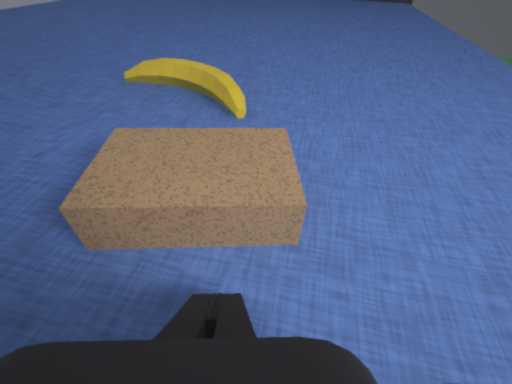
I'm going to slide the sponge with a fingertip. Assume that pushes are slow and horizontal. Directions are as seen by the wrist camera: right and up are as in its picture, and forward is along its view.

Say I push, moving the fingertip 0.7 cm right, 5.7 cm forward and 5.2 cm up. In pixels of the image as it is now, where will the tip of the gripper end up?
(243, 175)

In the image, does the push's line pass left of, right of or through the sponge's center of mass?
Right of it

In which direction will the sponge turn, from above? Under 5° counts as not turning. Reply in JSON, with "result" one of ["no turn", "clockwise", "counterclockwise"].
{"result": "counterclockwise"}

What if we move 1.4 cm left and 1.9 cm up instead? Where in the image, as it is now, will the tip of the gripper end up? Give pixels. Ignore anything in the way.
(178, 259)

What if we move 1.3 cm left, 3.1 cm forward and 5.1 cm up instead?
(200, 174)
